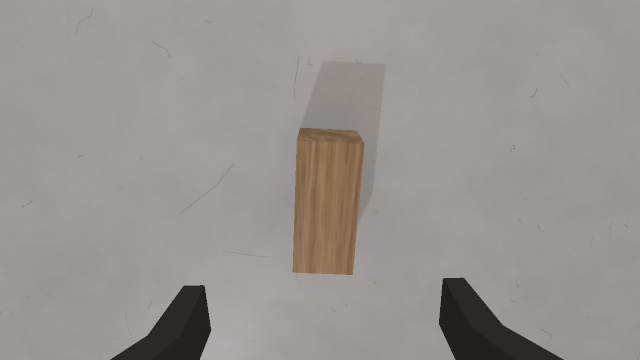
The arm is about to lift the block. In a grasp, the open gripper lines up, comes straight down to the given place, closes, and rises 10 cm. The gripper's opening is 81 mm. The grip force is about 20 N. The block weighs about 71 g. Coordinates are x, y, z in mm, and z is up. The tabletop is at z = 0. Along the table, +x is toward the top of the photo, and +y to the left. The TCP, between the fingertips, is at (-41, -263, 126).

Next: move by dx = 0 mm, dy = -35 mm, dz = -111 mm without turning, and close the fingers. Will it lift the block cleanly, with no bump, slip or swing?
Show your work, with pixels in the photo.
Open fingertips: (312, 195) and (439, 191)
Their height above the table: 15 mm
Way in: a finger hits the block at (298, 195).
Answer: No
